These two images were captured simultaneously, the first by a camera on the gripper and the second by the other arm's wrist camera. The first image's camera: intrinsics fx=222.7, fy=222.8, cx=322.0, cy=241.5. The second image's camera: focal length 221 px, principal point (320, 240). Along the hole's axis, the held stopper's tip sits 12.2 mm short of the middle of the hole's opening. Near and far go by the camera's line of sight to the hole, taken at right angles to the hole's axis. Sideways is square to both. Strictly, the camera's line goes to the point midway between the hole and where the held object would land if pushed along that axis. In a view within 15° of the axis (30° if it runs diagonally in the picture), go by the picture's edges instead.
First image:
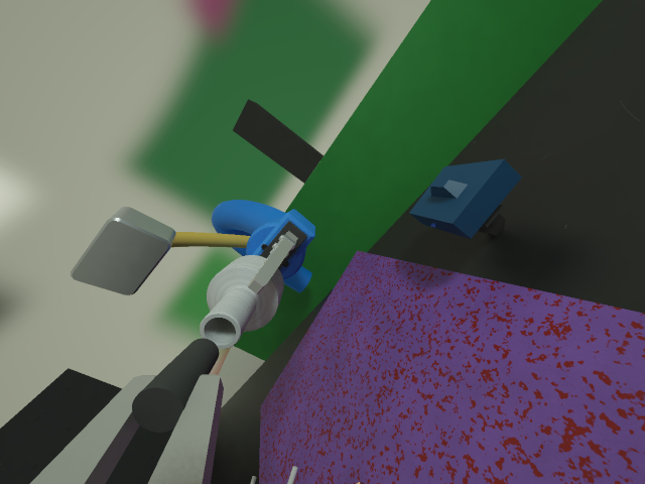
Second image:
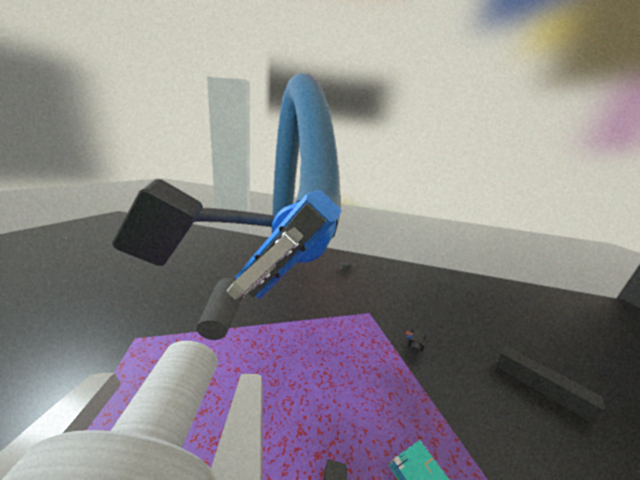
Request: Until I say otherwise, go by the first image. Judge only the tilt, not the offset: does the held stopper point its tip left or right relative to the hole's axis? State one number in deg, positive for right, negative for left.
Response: +2
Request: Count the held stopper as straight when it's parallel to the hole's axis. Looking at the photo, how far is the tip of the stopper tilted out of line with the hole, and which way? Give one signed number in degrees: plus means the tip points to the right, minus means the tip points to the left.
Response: 2°
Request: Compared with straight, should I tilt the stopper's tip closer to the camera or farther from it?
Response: Closer to the camera.
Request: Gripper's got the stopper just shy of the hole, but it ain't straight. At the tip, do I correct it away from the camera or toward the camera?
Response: Toward
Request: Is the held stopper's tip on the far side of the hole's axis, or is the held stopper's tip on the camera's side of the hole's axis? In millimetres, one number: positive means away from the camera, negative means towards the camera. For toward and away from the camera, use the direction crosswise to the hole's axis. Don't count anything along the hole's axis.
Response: +2
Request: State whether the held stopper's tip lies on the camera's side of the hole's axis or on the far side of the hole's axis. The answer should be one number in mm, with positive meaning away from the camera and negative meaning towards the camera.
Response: +2
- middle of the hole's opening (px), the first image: (219, 331)
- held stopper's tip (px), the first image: (203, 352)
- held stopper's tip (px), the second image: (211, 330)
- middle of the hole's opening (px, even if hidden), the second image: (192, 357)
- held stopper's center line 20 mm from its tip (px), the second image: (226, 297)
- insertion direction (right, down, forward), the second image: [0.01, 0.45, -0.90]
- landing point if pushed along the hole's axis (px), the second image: (198, 356)
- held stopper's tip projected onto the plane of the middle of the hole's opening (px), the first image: (216, 334)
